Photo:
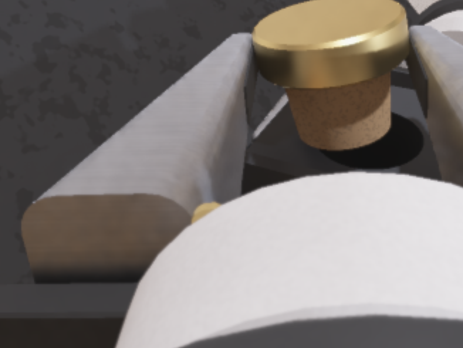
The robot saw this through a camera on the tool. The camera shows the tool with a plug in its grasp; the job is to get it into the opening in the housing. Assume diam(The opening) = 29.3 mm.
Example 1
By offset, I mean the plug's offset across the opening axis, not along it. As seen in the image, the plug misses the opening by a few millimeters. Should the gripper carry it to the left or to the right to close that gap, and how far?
To the right, 6 mm

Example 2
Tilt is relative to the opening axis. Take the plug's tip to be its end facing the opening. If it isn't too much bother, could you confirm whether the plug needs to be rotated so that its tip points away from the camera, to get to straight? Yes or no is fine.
Yes

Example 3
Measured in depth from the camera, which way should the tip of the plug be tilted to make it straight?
Away from the camera

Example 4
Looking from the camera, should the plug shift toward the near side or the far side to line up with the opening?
Near side

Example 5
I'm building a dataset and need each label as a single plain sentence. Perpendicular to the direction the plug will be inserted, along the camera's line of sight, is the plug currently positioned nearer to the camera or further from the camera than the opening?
It is positioned further from the camera.

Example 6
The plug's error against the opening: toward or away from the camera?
Away

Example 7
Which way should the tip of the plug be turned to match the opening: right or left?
Left

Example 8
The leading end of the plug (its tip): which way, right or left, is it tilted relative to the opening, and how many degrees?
Right, 8°

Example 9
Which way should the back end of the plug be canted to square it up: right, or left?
It should be canted right.
